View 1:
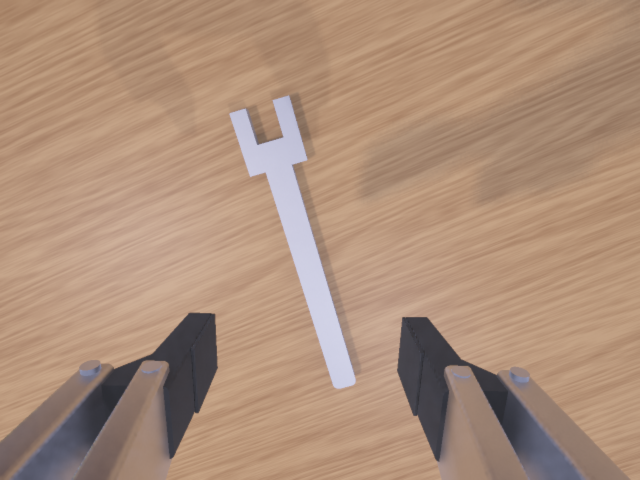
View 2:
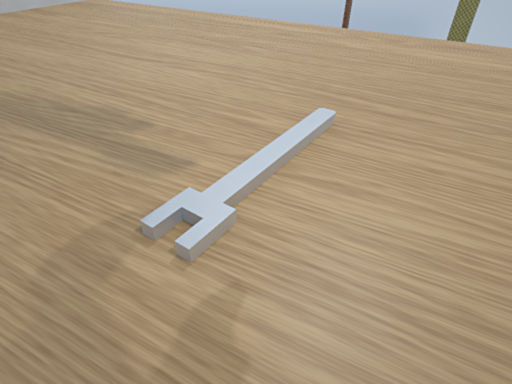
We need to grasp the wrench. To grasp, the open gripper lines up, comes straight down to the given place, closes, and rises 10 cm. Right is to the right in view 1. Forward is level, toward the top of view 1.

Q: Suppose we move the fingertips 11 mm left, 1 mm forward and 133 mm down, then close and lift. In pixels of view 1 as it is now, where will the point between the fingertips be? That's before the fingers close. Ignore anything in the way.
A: (295, 242)

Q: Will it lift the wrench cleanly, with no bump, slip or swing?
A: Yes

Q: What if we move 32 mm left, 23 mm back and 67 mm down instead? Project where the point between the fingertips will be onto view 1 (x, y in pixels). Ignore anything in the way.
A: (251, 315)

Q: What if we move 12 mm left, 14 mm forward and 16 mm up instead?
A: (267, 328)

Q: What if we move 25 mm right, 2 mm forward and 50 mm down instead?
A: (360, 284)

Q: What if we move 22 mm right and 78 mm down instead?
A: (349, 269)

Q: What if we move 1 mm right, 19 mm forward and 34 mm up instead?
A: (310, 346)

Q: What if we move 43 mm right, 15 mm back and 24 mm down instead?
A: (409, 343)

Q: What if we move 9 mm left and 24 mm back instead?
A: (284, 399)

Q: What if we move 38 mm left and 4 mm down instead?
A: (205, 337)
